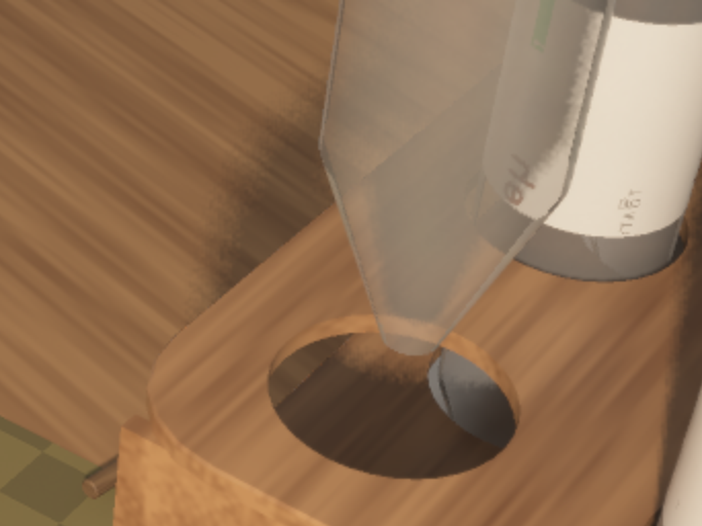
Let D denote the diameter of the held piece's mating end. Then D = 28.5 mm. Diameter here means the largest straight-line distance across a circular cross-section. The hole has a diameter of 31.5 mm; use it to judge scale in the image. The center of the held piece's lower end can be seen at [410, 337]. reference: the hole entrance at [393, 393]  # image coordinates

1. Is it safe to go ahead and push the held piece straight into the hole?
Yes. It's lined up and straight, so slide it straight in.
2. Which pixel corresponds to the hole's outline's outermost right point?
[519, 417]
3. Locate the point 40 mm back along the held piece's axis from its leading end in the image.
[467, 44]
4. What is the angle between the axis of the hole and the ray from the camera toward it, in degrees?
51.2°
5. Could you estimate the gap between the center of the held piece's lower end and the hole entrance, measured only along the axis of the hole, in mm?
9 mm
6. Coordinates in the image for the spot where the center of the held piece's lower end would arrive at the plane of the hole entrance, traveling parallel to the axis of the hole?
[398, 395]
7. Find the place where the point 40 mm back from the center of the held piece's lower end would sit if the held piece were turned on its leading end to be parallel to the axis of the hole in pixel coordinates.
[468, 44]
